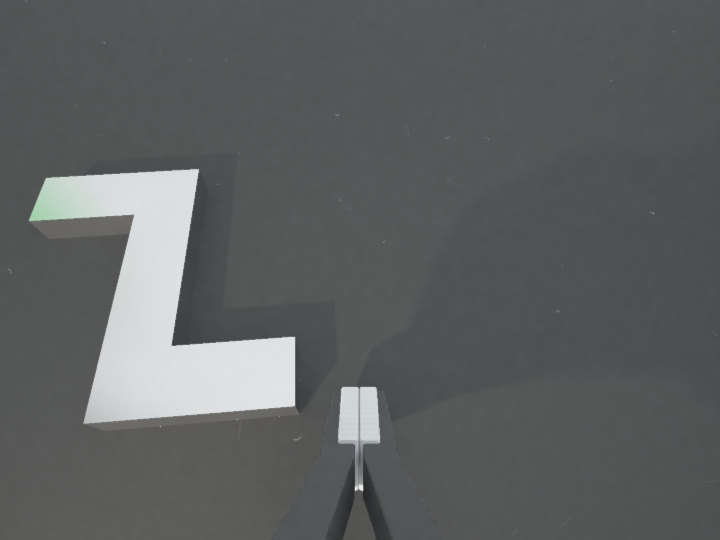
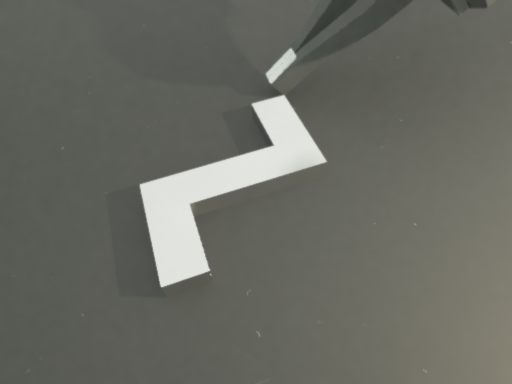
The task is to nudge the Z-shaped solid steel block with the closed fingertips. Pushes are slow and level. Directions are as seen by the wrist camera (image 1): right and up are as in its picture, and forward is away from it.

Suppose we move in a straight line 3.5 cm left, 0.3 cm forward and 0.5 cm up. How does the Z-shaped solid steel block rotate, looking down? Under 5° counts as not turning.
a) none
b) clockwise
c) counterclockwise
b

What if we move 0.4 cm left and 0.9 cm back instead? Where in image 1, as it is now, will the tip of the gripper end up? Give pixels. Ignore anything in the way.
(345, 419)
